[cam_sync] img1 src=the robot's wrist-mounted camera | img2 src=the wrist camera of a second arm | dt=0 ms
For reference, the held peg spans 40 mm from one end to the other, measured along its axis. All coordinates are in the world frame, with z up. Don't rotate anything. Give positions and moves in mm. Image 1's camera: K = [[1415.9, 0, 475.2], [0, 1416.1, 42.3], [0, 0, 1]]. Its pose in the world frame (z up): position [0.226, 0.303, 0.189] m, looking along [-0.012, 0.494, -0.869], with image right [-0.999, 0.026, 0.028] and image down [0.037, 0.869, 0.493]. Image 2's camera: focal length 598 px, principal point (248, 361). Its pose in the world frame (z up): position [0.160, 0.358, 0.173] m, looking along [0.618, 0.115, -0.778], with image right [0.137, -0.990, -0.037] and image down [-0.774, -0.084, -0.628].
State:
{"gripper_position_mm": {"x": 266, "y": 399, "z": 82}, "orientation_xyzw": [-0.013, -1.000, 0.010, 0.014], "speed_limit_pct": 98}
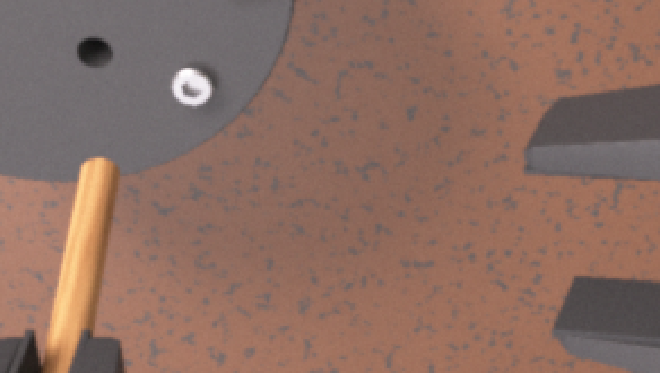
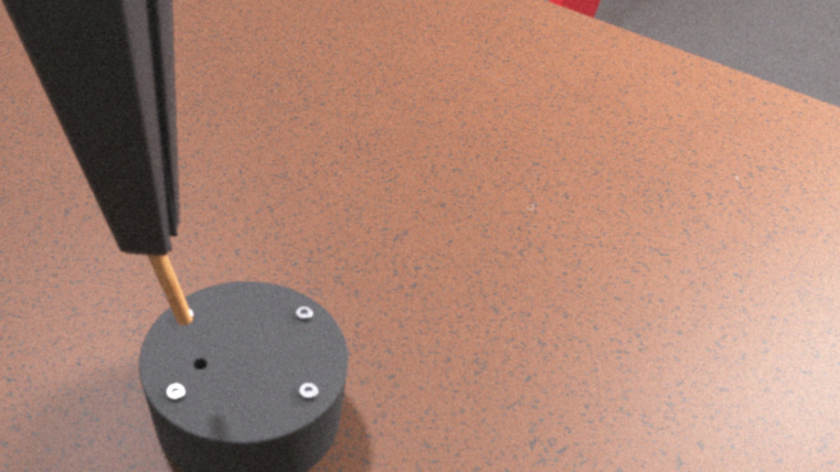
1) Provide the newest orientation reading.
[-0.013, -1.000, 0.010, 0.014]
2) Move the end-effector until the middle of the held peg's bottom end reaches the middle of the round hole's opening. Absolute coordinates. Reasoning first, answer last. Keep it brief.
Now at {"x": 266, "y": 399, "z": 82}
Move by {"x": 6, "y": 0, "z": -27}
x: 266 + 6 = 272
y: 399 + 0 = 399
z: 82 - 27 = 55
So: {"x": 272, "y": 399, "z": 55}
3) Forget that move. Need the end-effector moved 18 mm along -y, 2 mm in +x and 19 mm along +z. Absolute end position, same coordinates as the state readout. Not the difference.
{"x": 268, "y": 381, "z": 101}
